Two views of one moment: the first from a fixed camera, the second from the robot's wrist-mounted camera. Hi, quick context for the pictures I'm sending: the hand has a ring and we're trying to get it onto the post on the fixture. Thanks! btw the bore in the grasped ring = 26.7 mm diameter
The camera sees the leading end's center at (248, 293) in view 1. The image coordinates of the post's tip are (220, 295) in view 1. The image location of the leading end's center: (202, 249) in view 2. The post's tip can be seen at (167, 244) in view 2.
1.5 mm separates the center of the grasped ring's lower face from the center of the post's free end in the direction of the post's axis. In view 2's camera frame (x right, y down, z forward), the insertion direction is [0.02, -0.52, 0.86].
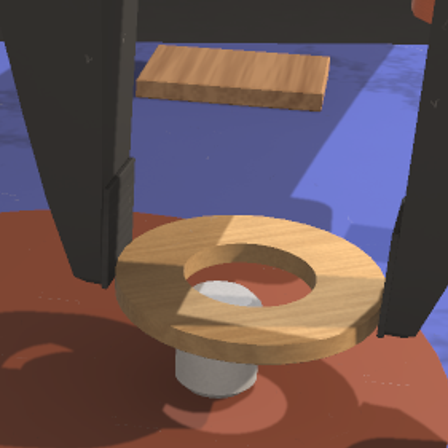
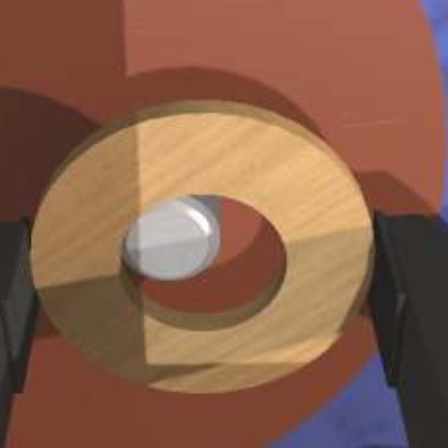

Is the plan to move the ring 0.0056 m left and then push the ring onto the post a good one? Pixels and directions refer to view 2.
Yes. It's already straight, so go ahead.
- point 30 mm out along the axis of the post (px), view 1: (229, 158)
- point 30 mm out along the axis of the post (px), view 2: (158, 363)
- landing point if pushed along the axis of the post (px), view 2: (202, 244)
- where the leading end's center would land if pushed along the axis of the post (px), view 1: (247, 299)

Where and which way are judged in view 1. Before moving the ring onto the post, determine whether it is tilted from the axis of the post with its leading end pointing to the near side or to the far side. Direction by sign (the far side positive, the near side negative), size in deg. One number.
2

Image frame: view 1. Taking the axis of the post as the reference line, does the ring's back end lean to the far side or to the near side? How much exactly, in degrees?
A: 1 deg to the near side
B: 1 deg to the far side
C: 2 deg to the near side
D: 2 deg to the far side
C

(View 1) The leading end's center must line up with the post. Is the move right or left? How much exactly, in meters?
left, 0.0055 m

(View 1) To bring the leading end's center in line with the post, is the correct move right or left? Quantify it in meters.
left, 0.0055 m
